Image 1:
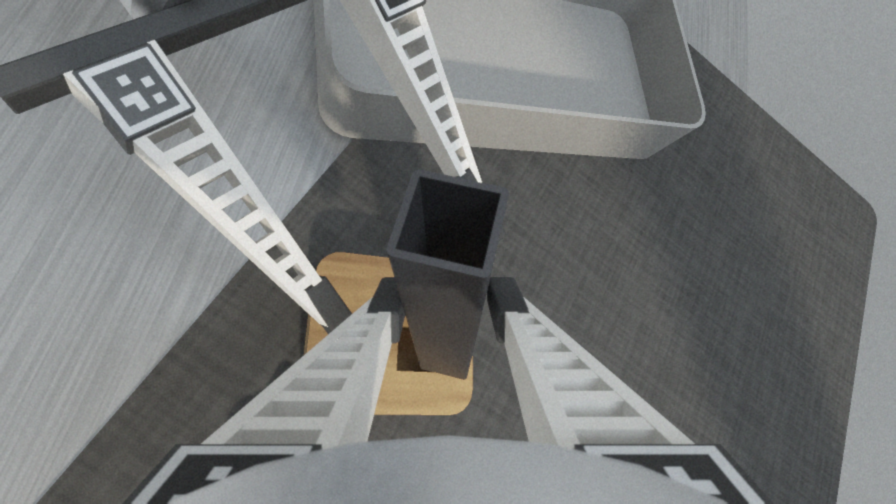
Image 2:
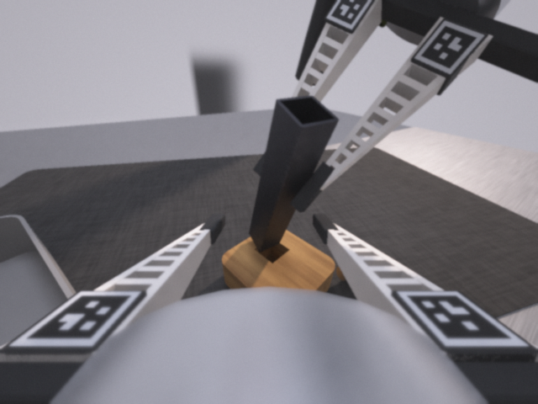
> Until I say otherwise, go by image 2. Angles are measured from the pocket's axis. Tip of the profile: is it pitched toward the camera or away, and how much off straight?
Away, 20°
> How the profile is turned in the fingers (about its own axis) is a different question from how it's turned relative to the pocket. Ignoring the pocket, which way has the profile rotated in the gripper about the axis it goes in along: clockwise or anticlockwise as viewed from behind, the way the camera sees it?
clockwise
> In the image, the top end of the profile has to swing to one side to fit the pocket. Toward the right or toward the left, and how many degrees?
Toward the left, 9°
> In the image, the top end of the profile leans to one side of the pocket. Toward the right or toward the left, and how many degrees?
Toward the right, 9°
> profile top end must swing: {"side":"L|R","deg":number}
{"side":"L","deg":9}
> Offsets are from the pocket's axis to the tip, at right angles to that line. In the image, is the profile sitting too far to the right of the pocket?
No
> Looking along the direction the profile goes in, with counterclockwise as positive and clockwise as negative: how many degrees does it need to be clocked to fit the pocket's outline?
14°
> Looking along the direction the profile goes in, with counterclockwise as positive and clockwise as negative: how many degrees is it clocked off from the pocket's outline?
-14°
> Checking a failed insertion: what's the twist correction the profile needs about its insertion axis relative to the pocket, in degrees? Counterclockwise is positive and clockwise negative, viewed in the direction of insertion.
14°
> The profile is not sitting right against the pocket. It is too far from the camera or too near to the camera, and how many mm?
Too far from the camera, by 8 mm.
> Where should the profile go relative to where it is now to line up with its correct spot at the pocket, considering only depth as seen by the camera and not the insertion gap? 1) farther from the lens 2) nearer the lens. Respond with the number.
2
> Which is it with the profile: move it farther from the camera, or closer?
Move it closer to the camera, 8 mm.
